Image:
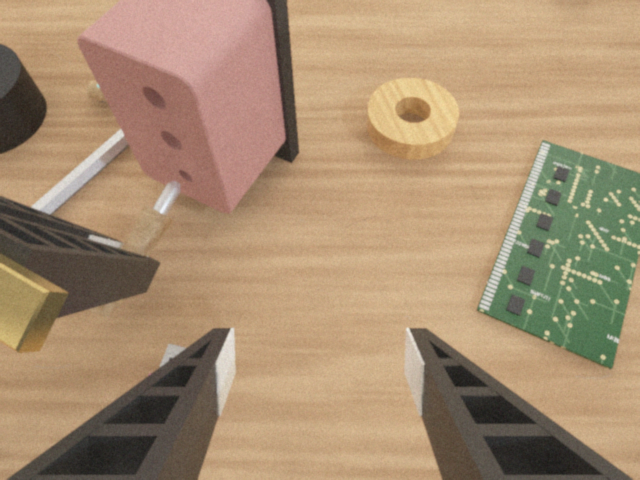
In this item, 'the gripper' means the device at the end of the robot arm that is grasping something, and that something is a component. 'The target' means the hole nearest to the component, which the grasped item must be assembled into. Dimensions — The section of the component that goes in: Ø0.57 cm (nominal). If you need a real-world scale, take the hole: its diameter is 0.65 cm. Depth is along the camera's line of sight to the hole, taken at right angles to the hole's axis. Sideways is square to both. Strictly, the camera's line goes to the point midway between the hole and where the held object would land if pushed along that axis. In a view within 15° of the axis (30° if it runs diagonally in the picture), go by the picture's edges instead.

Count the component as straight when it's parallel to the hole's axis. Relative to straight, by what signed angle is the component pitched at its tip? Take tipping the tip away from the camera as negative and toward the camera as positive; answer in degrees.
+14°

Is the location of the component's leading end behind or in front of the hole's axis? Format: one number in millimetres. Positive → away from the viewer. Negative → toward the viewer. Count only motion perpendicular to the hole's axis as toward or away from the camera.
-1.1

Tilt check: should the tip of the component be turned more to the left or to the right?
right

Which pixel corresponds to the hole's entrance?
[185, 175]

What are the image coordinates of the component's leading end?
[177, 182]

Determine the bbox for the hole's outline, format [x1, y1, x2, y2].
[178, 170, 192, 181]

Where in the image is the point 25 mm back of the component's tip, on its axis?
[143, 239]

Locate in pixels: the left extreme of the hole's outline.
[178, 170]

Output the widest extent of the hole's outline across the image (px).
17

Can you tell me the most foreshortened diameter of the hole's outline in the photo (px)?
6

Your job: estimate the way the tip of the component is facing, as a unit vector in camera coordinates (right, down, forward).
[0.46, -0.87, 0.16]

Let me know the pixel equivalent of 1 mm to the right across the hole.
2.7

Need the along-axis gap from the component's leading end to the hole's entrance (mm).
4.7

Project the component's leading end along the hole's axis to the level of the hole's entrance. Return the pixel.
[184, 173]

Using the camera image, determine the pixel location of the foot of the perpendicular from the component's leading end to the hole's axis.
[178, 184]

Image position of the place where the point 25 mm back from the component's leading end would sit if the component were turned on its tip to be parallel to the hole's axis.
[135, 231]
